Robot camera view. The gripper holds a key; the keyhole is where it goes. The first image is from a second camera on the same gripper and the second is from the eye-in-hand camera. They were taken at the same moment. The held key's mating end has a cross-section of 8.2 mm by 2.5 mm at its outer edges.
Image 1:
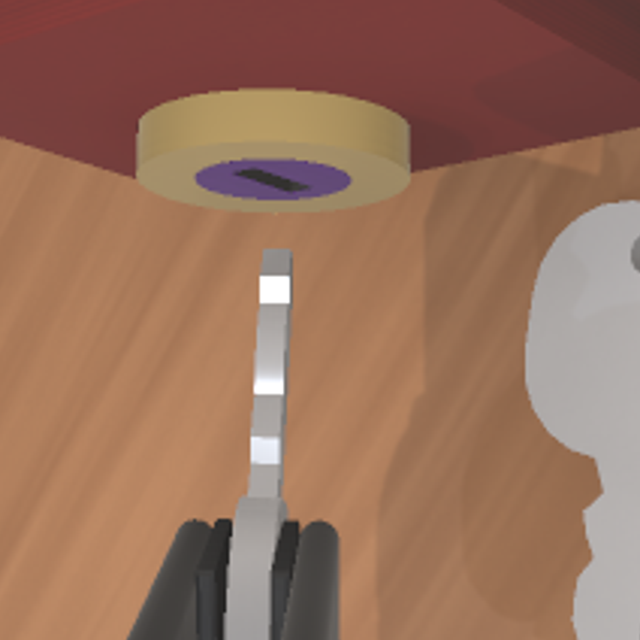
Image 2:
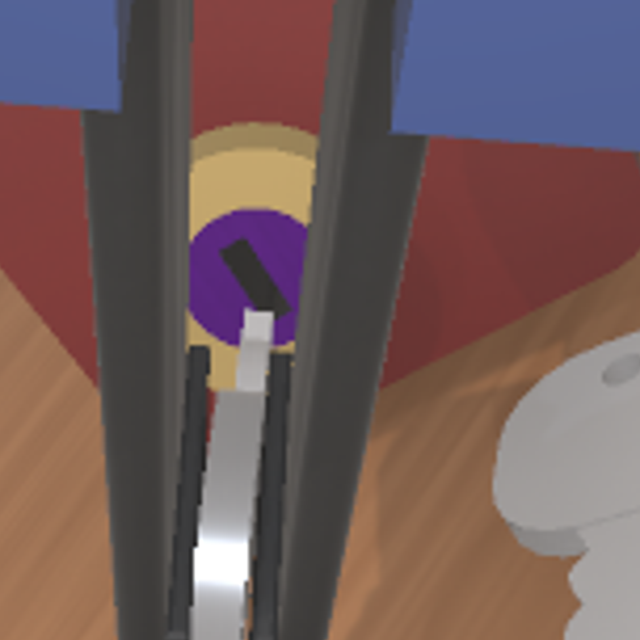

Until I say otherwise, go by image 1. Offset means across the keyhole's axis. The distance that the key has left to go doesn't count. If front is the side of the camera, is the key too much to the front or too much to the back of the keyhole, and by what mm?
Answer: Too much to the back, 0.7 mm.
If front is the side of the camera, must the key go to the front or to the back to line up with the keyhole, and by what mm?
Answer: To the front, 0.7 mm.
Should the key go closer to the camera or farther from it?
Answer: Closer
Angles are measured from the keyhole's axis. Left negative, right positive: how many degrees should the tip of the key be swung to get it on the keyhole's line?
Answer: -2.6°
